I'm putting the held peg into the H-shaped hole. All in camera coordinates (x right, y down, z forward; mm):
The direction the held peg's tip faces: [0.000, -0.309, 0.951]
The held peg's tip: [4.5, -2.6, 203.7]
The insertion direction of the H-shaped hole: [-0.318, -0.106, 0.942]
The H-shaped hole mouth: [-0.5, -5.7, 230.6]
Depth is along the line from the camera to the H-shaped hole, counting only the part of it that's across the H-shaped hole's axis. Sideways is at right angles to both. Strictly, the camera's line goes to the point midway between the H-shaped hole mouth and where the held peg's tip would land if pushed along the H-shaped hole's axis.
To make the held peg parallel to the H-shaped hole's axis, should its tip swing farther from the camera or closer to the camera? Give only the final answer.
closer

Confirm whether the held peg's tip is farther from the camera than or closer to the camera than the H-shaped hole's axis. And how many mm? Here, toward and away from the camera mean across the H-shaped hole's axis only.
4 mm closer

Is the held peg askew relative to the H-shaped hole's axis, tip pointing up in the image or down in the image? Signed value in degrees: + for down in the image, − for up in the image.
-16

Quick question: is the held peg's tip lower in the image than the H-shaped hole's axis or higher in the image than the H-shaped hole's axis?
lower
